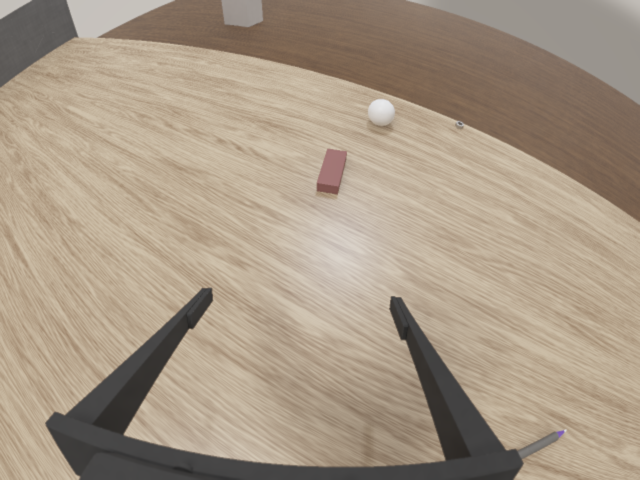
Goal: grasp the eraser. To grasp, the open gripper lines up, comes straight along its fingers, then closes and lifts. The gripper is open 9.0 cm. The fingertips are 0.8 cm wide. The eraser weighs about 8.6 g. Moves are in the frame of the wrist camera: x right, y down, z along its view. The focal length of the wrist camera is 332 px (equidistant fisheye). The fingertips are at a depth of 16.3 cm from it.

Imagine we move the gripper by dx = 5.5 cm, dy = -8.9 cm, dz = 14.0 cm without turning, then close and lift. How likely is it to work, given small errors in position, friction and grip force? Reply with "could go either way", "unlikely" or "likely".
unlikely
